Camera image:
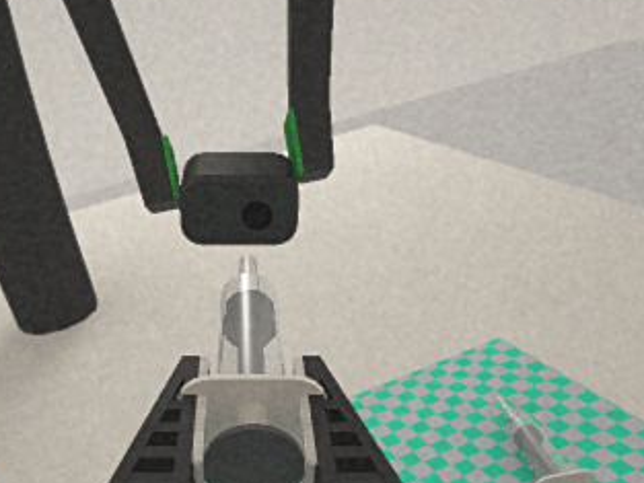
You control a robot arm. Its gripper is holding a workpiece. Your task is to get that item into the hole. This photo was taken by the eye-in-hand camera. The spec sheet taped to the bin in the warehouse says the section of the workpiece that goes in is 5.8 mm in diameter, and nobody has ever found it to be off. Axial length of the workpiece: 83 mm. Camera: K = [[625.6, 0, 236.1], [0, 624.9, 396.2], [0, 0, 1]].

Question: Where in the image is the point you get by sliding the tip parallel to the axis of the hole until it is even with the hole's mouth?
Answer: (246, 221)
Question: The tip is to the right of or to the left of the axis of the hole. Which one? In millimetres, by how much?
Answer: left, 3.2 mm
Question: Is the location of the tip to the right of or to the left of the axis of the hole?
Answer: left
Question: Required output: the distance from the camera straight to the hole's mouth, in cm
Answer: 19.8 cm
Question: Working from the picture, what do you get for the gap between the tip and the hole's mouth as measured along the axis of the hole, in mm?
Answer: 27.8 mm
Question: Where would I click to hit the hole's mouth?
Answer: (257, 215)
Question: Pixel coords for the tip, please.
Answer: (248, 262)
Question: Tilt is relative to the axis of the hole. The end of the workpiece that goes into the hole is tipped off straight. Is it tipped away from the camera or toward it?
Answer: away
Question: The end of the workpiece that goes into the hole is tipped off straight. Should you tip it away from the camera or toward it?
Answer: toward
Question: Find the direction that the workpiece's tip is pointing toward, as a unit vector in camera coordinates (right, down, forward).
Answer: [0.00, -0.58, 0.82]
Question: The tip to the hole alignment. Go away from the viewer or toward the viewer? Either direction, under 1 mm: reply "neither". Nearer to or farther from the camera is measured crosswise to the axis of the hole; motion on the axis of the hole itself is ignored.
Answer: toward
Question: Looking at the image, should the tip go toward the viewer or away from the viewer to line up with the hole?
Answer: toward
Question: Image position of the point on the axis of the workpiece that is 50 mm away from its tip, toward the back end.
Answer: (250, 361)
